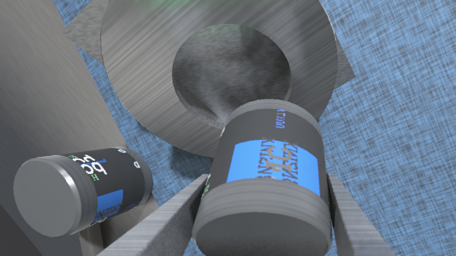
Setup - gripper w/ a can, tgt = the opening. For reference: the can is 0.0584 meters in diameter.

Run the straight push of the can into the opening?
Not yet. Tilt the can's back end 10° right, pivoting on its leading end. Shift the can 17.5 mm left and 27.9 mm closer to the camera. Then push it straight in.
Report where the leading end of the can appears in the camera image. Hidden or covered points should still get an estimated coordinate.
[273, 139]
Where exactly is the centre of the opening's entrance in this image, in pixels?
[235, 85]
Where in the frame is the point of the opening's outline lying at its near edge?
[224, 23]
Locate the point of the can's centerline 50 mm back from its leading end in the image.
[266, 211]
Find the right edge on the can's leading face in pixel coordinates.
[318, 140]
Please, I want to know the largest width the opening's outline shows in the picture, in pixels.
121 px
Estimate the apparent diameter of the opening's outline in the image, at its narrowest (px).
105 px
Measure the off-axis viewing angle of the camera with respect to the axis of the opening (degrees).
30°
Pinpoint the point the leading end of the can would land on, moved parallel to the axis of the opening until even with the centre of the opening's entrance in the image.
[270, 123]
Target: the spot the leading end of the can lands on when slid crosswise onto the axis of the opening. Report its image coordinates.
[236, 102]
